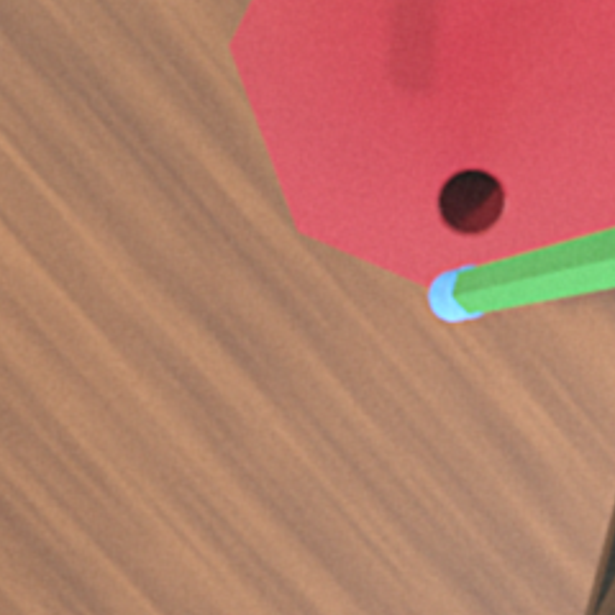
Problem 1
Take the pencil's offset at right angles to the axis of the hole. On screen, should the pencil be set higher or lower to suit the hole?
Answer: higher
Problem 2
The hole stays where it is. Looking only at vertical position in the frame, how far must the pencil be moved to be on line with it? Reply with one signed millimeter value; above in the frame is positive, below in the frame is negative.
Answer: +6.9 mm
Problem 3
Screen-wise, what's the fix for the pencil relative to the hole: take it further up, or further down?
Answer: Take it further up on the screen.
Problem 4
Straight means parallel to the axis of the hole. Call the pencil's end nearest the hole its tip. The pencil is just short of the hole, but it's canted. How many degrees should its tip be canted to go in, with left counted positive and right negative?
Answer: -17.7°
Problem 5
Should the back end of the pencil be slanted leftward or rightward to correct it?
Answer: It should be slanted leftward.
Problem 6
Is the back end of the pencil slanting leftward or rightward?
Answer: It slants rightward.
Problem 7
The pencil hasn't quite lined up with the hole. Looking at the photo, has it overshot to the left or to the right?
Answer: It has overshot to the left.
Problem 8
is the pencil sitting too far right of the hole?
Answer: no
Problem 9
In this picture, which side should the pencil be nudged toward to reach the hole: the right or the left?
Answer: It should be nudged toward the right.
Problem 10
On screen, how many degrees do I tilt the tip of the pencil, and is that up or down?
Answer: 19.5°, up
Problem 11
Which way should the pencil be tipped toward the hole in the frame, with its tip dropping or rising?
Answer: rising
